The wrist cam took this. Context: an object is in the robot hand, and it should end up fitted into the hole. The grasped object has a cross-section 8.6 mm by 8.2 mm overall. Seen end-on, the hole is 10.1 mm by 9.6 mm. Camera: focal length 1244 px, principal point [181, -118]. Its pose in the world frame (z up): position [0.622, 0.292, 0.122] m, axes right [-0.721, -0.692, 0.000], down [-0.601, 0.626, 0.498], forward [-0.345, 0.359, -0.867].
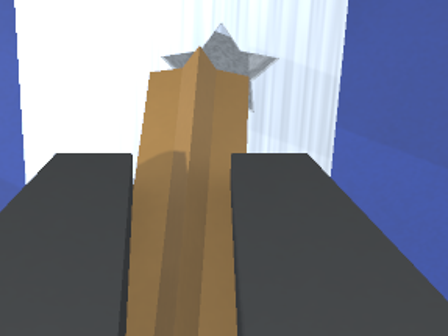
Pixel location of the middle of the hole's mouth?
[219, 73]
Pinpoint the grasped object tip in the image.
[199, 86]
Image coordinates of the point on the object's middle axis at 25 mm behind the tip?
[179, 316]
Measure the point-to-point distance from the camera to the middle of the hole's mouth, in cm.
11.2 cm
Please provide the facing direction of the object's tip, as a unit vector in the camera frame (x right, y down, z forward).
[0.07, -0.50, 0.86]
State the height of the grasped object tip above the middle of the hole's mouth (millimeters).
2 mm
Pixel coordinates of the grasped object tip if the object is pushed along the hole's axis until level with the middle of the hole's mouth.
[198, 69]
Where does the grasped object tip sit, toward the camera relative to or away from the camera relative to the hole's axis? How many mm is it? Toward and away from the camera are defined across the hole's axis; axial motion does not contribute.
0 mm
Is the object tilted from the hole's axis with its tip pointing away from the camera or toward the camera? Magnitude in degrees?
0°
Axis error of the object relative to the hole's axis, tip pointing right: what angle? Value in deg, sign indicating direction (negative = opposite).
4
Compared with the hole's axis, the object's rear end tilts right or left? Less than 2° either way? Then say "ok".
left
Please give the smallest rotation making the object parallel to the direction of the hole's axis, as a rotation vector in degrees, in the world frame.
[3, -3, 0]
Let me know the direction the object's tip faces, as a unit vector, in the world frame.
[-0.05, -0.05, -1.00]
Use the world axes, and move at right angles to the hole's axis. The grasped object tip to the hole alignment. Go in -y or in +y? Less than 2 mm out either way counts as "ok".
ok
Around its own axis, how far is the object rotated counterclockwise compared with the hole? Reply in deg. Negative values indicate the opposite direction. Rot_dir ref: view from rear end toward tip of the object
1
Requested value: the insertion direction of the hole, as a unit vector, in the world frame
[0.00, 0.00, -1.00]
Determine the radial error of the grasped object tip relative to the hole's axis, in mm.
2 mm
